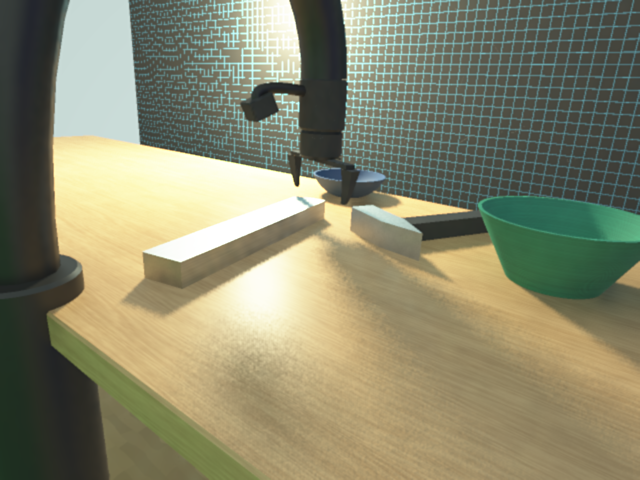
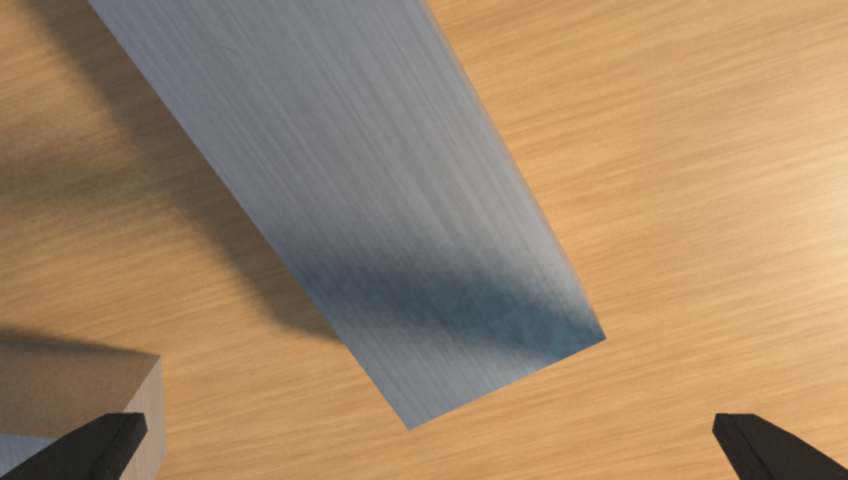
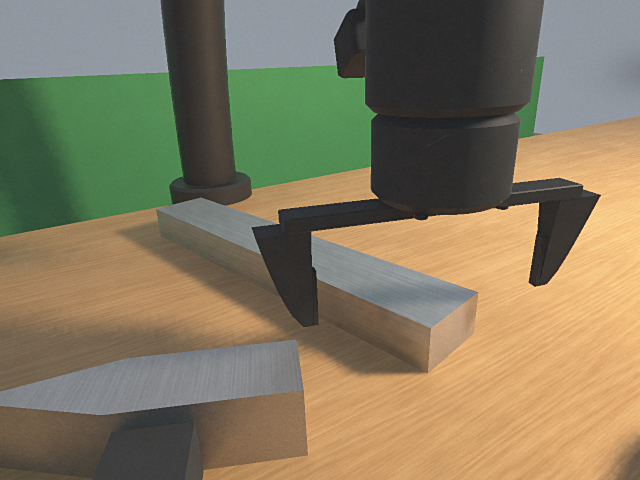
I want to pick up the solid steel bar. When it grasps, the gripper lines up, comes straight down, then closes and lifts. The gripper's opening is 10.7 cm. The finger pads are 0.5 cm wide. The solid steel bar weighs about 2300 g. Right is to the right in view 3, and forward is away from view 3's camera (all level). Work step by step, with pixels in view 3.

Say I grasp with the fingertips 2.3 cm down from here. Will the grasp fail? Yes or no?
Open fingertips: [319, 366] and [524, 325]
Their height above the table: 0.9 cm
Way in: clear.
The fingers overlap it by 1.6 cm from their tips.
They meet a corner or a slope.
That's too steep for friction to hold.
Answer: Yes
